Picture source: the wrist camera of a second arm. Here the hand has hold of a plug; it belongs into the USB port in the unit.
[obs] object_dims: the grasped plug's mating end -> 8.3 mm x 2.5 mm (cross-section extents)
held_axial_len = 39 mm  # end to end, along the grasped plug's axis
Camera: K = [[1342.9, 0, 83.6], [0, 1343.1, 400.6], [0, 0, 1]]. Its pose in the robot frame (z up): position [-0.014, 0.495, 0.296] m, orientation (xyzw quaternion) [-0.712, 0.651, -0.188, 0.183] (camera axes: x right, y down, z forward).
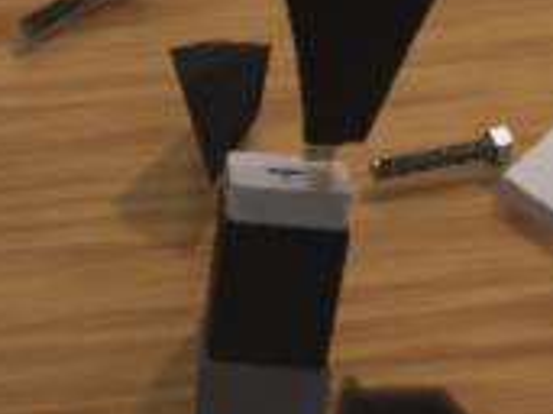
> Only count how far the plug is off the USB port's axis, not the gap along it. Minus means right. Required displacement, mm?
7.4 mm

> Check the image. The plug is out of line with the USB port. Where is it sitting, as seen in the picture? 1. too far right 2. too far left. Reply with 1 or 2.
1

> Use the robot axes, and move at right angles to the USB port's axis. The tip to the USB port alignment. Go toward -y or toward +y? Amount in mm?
8.2 mm +y

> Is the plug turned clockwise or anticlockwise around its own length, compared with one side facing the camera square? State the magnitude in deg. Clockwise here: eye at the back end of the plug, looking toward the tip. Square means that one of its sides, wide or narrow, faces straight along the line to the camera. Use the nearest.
Can't tell exactly from this view: somewhere between 24° clockwise and 20° anticlockwise. A closer look or another angle would help.

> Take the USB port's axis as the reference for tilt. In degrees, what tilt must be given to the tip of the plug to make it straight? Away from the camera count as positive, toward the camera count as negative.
-19°

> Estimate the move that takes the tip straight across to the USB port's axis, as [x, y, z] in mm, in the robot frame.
[-4.7, 8.2, 2.6]

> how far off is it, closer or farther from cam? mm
farther, 6.4 mm

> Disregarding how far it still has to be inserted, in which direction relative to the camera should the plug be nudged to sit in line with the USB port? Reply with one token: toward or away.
toward

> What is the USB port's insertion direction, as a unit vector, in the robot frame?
[-0.48, 0.00, -0.88]

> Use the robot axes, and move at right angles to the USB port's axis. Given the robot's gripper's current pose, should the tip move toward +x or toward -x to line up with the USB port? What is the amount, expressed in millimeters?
Can't tell exactly from this view: probably between 14.0 mm -x and 3.0 mm -x. A closer look or another angle would help.

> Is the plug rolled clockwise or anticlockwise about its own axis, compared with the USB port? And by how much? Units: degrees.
Can't tell exactly from this view: probably between 9° clockwise and 35° anticlockwise. A closer look or another angle would help.

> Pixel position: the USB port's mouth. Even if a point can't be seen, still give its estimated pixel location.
[284, 171]

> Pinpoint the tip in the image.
[318, 159]

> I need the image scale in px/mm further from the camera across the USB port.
1.5

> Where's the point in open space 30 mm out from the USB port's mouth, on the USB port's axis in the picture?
[303, 47]

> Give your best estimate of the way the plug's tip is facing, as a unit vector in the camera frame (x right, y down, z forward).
[-0.05, 0.64, 0.77]

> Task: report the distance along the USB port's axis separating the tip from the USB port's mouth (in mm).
1.9

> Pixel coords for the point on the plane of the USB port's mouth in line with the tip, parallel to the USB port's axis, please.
[316, 166]

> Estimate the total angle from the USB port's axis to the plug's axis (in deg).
20
